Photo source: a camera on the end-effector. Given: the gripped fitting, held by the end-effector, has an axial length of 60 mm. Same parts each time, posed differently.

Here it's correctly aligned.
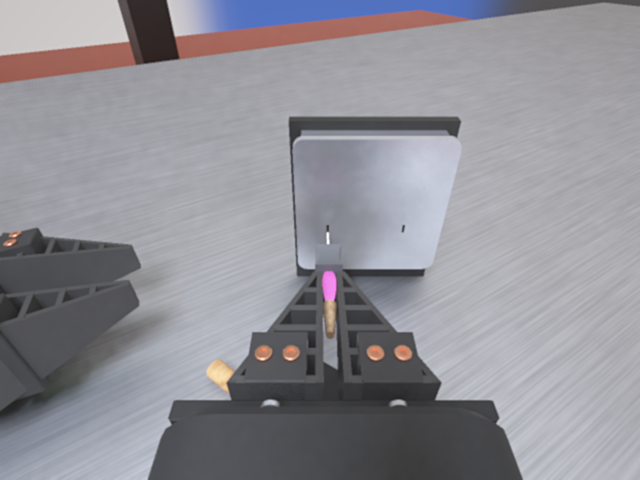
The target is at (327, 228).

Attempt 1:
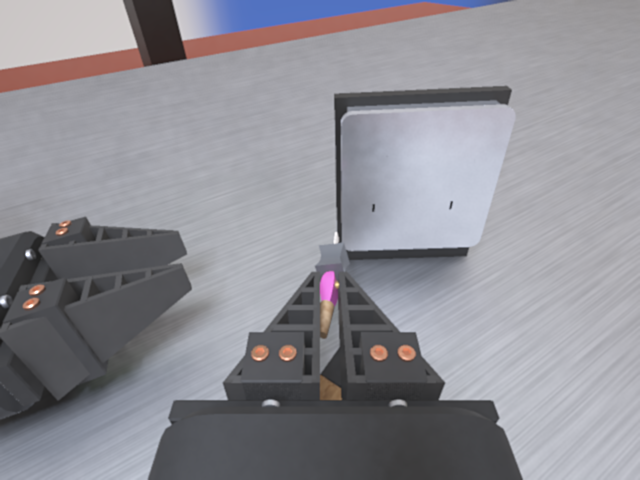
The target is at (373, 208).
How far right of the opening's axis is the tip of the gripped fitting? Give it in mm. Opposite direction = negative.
-19.6
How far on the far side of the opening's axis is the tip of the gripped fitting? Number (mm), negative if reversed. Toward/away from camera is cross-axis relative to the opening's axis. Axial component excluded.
6.4
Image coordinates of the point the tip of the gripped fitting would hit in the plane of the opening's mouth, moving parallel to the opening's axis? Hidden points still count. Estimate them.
(336, 223)

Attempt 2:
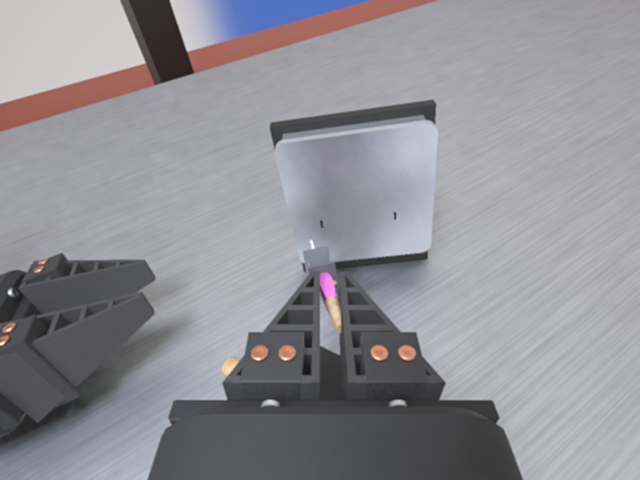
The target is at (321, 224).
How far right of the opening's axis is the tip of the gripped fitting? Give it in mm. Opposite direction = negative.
-5.2
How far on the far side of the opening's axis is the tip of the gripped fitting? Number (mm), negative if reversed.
1.1
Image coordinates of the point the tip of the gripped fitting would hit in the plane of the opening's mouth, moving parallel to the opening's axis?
(311, 225)

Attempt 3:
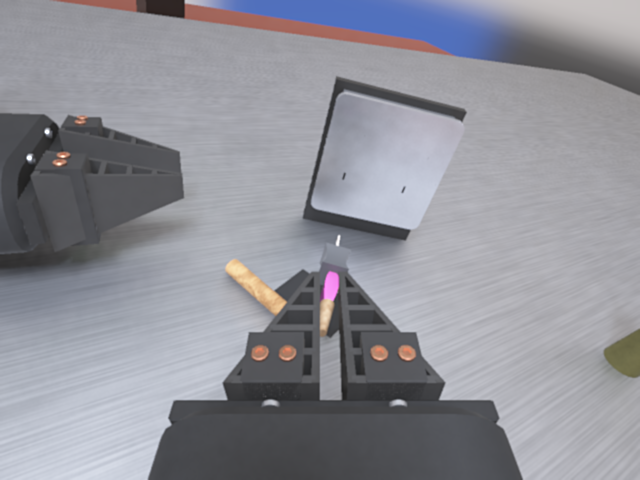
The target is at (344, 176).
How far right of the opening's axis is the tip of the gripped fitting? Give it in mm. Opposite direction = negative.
-3.0
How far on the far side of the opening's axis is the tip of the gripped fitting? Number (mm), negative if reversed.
3.0
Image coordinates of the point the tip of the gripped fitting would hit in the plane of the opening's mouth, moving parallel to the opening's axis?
(339, 180)

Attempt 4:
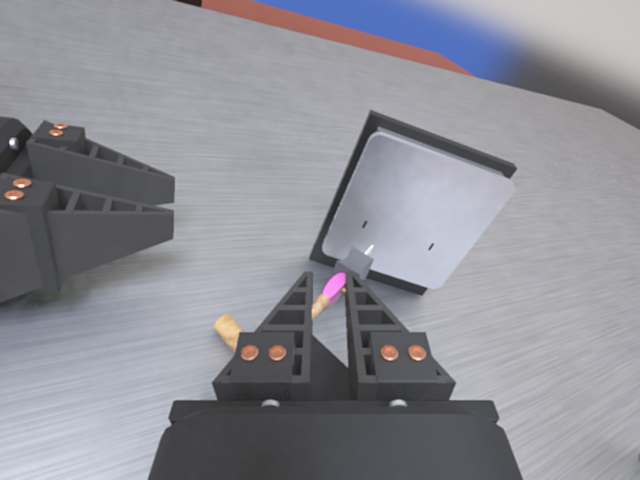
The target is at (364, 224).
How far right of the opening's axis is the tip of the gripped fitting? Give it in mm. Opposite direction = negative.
3.5
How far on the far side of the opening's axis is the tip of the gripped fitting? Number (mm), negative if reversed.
1.7
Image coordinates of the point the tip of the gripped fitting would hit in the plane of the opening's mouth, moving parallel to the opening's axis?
(371, 227)

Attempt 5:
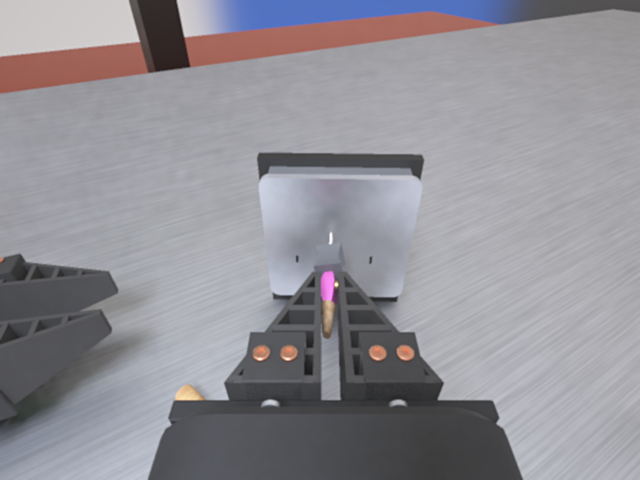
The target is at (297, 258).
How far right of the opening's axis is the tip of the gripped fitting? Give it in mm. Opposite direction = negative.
16.9
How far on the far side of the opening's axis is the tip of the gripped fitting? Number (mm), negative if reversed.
-17.1
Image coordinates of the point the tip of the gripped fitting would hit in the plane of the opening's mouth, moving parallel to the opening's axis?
(331, 235)

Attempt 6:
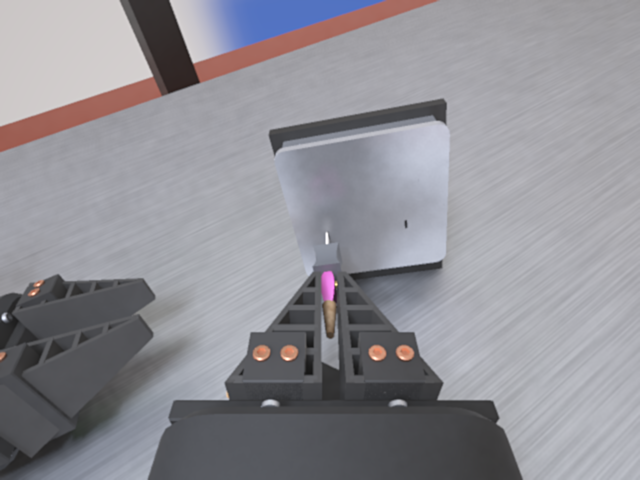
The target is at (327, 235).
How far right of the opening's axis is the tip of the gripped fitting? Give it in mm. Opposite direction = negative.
-0.2
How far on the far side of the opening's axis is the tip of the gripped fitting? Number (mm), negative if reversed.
-0.1
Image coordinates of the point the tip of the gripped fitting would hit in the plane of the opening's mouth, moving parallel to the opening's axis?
(327, 235)

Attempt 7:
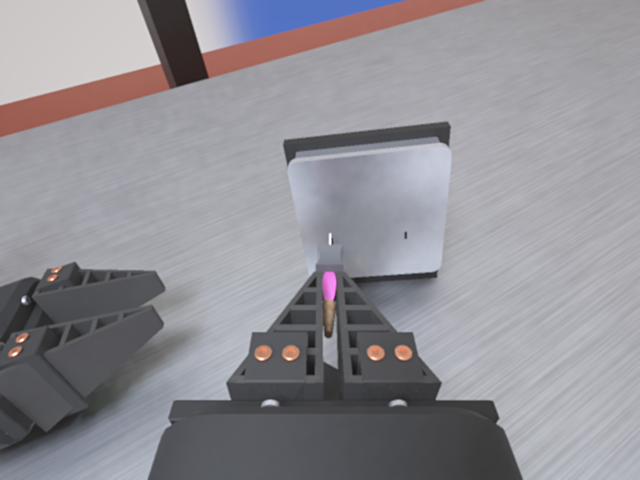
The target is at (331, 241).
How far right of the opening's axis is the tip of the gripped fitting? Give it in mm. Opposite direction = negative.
-0.9
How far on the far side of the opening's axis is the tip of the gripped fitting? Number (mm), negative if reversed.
-9.6
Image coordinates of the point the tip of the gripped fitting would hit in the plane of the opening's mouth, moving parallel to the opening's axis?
(330, 227)
